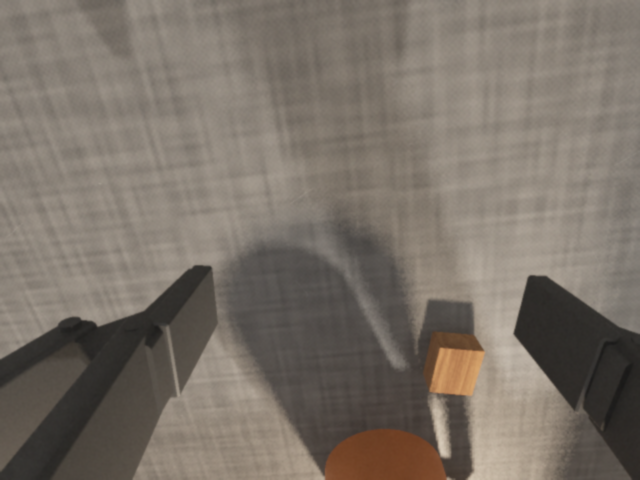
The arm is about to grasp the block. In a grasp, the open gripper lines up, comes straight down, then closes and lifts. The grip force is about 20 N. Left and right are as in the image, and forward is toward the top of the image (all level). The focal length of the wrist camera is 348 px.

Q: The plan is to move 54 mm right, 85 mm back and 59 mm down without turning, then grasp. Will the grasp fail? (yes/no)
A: no

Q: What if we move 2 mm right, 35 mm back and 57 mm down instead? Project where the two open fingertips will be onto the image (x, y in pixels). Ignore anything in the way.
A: [260, 299] and [456, 306]

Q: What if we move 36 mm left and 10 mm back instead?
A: [117, 317] and [408, 327]
